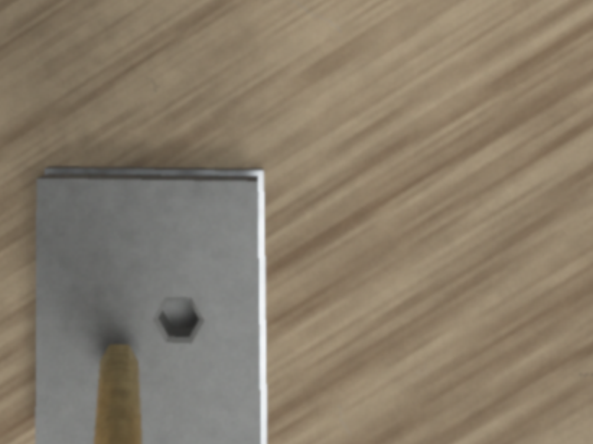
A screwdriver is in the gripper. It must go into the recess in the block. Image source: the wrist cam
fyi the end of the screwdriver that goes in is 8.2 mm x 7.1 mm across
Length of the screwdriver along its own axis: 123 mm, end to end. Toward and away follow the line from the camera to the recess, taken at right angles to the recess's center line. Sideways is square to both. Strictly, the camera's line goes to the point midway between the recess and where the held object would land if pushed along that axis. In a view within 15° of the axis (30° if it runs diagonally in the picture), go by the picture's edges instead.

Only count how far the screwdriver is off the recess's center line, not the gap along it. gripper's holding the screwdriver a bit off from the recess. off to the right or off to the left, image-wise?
to the left

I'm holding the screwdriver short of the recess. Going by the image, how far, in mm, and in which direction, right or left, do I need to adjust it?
8.0 mm, right

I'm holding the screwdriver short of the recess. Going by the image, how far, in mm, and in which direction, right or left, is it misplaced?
8.0 mm, left

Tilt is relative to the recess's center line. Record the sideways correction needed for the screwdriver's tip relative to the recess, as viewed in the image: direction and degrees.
Right, 8.6°

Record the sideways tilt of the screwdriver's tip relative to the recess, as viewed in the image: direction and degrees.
Left, 8.6°

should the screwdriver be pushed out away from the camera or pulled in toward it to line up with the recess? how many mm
pulled in toward the camera, 12.5 mm
